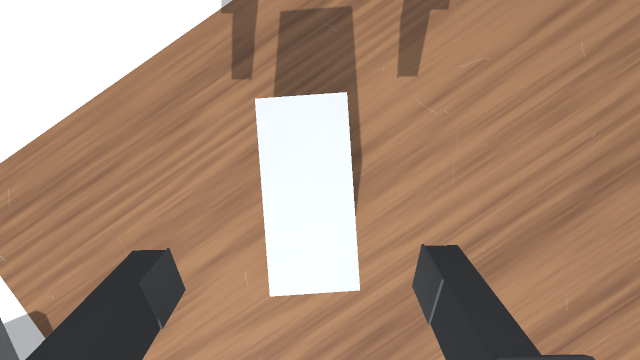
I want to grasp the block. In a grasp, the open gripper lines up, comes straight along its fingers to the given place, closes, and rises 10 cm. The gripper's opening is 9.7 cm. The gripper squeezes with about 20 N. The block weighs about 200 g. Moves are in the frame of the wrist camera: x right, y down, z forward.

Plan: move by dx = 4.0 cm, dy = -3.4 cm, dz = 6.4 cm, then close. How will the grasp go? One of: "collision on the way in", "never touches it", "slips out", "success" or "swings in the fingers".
collision on the way in

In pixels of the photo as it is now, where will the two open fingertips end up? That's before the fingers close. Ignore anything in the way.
(293, 183) and (436, 180)

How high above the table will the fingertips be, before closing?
0.8 cm

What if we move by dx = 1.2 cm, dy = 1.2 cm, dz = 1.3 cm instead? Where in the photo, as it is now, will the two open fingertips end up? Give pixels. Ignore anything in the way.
(220, 284) and (429, 281)

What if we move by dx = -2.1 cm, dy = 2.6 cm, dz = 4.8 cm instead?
(191, 282) and (350, 280)
